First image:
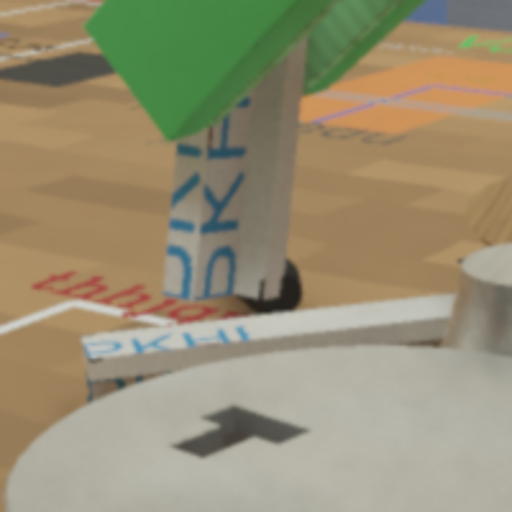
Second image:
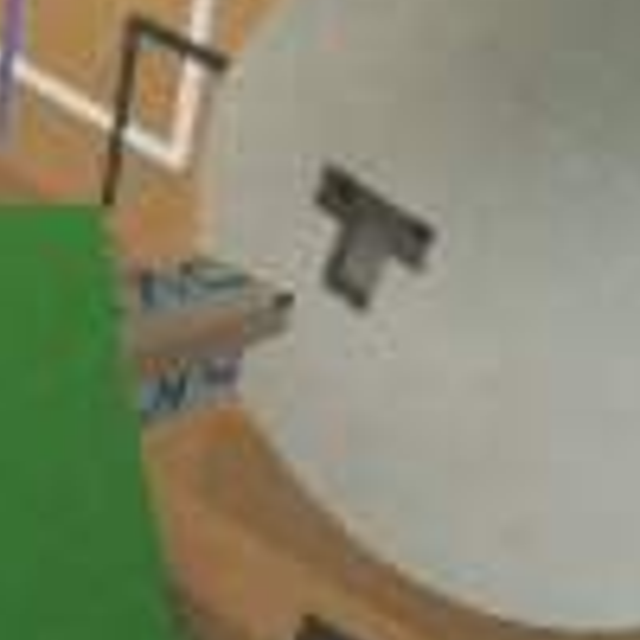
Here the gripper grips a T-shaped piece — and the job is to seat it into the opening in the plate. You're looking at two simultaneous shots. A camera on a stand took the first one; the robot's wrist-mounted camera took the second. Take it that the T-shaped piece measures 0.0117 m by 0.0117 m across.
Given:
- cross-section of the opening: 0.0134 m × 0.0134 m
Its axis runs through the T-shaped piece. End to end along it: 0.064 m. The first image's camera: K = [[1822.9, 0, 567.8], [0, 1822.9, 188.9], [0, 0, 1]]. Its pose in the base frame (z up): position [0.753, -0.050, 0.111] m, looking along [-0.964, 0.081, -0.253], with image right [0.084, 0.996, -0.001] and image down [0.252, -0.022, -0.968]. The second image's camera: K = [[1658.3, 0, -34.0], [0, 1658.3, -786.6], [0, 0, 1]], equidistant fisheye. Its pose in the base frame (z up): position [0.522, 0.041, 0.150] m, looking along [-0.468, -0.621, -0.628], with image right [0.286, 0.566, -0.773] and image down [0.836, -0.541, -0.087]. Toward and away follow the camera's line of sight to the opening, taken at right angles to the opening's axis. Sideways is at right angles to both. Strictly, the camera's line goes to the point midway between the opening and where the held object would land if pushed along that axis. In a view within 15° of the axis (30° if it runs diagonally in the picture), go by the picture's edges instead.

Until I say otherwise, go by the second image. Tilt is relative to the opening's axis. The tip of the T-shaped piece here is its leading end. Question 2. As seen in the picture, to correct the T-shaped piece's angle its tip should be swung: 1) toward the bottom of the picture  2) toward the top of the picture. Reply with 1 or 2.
2
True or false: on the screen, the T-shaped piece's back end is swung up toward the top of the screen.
True
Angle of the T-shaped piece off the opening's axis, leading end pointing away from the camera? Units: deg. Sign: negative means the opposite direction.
9
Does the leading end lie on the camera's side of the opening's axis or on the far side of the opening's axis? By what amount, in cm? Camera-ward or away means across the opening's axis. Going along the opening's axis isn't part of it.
Far side, 0.16 cm
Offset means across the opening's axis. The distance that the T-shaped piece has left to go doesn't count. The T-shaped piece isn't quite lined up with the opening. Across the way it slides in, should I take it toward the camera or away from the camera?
toward
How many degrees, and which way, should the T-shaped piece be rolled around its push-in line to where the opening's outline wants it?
12° clockwise.
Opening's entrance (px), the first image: (230, 433)
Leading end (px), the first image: (209, 292)
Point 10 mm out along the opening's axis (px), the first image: (226, 352)
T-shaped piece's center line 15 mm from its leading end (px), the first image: (222, 161)
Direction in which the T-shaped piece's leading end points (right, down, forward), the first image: [-0.12, 0.99, 0.11]
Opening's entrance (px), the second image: (360, 250)
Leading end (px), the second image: (228, 329)
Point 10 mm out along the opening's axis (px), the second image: (291, 287)
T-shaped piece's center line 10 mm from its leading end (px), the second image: (154, 354)
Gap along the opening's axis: 1.76 cm
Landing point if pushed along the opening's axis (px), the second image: (353, 262)
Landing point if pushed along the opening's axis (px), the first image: (217, 437)
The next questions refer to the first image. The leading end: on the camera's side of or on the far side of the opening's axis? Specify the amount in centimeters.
Camera's side, 0.09 cm
